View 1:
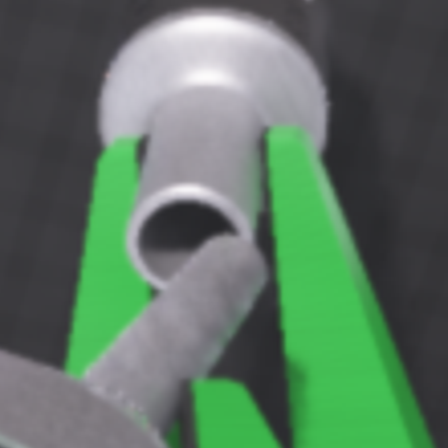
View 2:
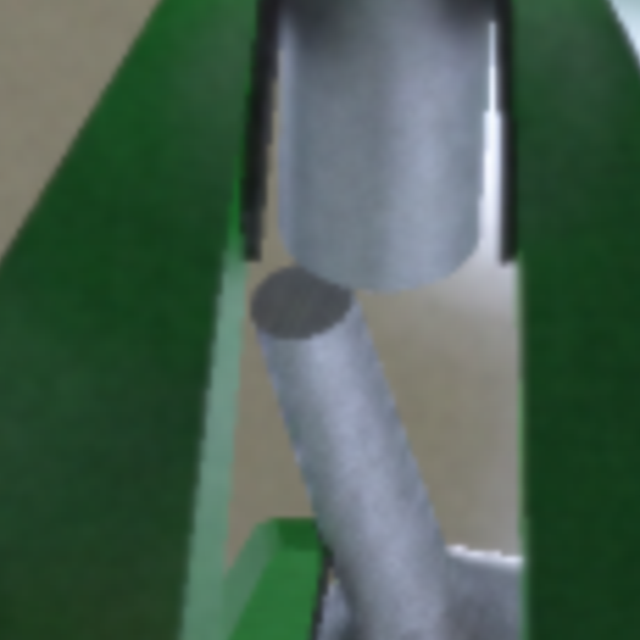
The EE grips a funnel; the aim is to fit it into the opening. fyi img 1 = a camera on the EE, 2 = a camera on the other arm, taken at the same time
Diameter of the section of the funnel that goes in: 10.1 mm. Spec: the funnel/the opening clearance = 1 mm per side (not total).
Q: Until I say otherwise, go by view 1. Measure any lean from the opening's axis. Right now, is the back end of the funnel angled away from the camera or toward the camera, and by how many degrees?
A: Toward the camera, 4 degrees
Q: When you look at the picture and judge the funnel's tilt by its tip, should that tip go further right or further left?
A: The tip should go further left.
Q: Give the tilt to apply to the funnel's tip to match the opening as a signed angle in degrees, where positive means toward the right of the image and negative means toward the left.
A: -14°
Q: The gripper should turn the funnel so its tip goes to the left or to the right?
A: So the tip goes to the left.
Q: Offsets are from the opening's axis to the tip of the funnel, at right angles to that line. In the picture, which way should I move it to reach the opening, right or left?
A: left
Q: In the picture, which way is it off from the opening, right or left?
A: right
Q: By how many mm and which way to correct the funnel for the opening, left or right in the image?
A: 5.2 mm left
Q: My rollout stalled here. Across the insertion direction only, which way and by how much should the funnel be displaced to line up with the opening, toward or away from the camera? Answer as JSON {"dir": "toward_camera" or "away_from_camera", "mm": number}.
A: {"dir": "away_from_camera", "mm": 2.7}
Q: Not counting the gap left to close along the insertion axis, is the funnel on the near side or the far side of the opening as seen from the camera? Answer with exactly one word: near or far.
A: near
